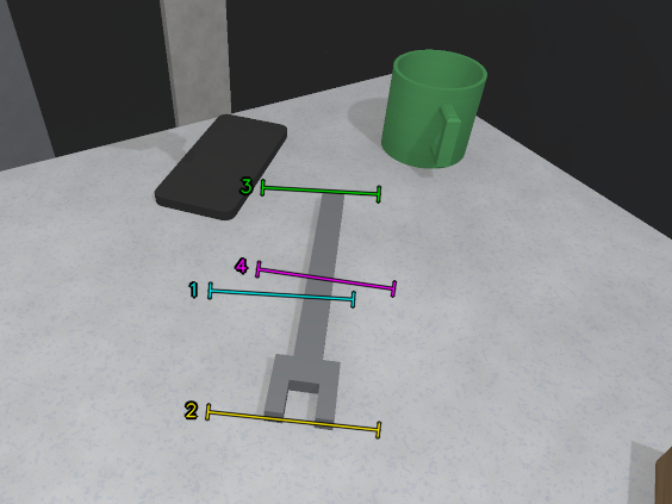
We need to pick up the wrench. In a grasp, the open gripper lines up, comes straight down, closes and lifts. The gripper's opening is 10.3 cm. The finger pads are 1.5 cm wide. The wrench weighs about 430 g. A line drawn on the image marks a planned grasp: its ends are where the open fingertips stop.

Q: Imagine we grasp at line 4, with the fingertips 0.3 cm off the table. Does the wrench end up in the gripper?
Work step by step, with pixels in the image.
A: Open fingertips: (258, 269) and (393, 288)
Way in: clear.
The fingers overlap it by 0.9 cm from their tips.
Width at the pads: 1.9 cm
Once gripped, the pads press on it head-on.
Weight: about 430 g
Center of mass: (317, 298), 2.4 cm horizontally from the middle of where it's gripped
The pads can hold that.
Answer: Yes
